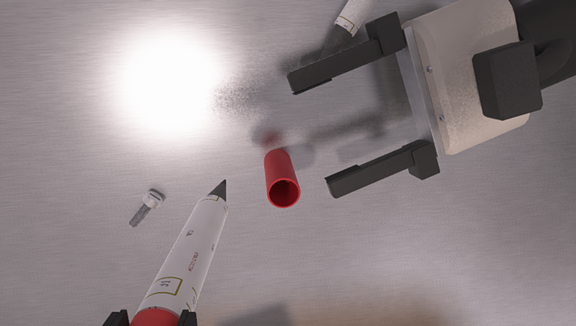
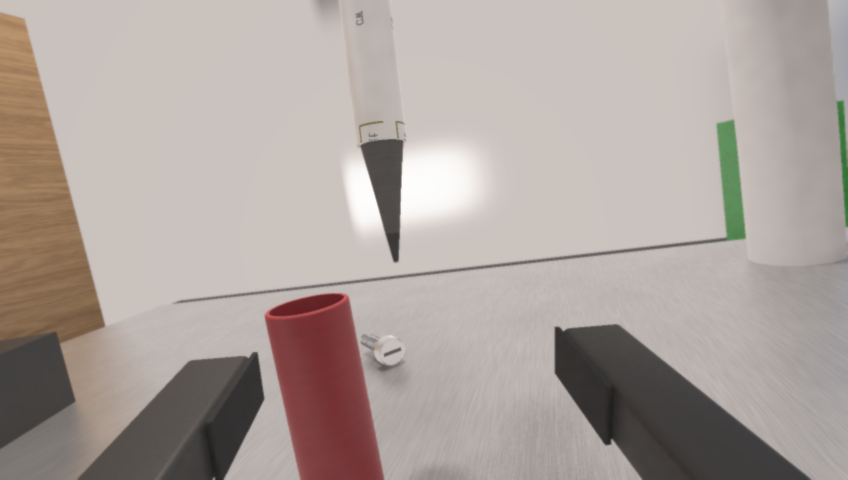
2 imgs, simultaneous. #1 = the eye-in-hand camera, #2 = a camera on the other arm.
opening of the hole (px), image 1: [283, 193]
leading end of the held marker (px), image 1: [224, 180]
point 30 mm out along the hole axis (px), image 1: [288, 214]
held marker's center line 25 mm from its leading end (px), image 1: [217, 196]
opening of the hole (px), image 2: [307, 304]
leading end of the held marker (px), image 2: [396, 262]
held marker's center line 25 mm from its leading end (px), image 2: [387, 192]
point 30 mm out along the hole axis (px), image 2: [285, 200]
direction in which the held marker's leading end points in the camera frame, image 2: [0.12, 0.99, 0.03]
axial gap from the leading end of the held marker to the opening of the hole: 2.1 mm
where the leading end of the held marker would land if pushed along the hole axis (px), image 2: [397, 268]
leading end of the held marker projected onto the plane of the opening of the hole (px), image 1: [225, 179]
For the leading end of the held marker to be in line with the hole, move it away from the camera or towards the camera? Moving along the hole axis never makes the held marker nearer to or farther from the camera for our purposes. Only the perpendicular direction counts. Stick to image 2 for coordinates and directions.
towards
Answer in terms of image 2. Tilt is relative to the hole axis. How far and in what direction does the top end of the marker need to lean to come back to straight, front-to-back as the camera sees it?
4.6° toward the camera
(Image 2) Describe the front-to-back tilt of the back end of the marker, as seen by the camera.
Leaning away from the camera
